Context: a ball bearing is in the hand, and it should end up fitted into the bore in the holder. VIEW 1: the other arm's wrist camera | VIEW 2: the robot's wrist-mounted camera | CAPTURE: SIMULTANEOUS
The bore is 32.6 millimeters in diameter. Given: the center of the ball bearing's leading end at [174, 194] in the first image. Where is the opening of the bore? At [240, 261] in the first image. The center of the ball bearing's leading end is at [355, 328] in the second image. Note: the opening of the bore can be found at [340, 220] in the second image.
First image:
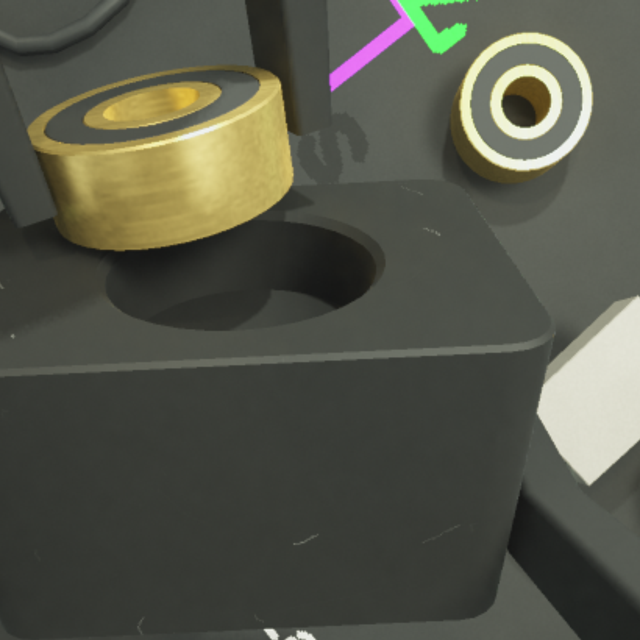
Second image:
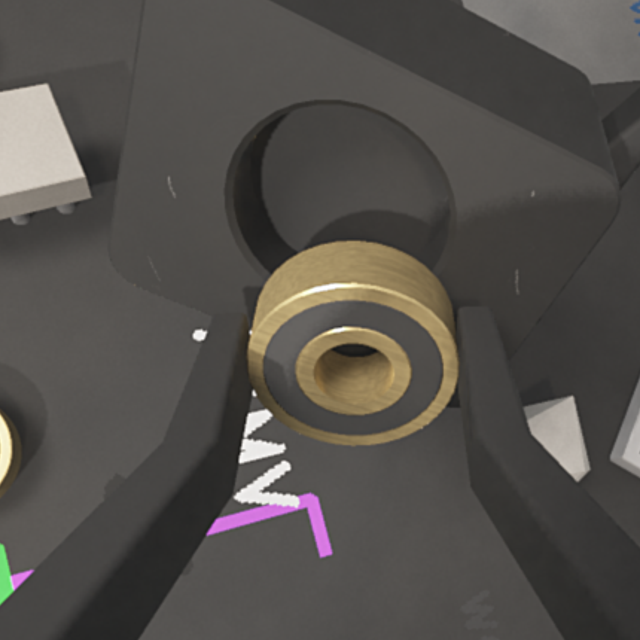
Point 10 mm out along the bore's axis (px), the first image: [233, 175]
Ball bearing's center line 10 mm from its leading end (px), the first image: [154, 115]
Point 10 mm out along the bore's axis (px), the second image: [328, 256]
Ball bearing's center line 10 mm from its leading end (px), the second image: [354, 368]
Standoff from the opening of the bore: 3.4 mm
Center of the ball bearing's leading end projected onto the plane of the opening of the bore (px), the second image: [358, 316]
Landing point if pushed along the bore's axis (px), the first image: [178, 219]

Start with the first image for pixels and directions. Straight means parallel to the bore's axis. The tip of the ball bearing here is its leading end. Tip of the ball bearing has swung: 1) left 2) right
2

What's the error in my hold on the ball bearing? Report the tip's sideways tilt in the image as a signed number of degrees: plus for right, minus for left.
7°

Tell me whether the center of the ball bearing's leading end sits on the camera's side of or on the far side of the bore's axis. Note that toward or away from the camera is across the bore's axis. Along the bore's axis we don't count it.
Far side

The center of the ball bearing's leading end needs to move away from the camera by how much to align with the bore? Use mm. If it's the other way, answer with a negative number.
-15.9

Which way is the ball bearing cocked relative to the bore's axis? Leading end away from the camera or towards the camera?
Away

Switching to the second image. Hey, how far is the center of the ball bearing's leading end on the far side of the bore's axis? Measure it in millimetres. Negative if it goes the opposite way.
16.1

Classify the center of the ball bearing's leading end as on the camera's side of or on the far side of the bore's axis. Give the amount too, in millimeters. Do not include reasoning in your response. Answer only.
Far side, 16.1 mm

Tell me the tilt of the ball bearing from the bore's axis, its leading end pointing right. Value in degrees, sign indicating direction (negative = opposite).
-7

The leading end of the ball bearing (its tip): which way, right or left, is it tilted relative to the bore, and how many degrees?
Left, 7°
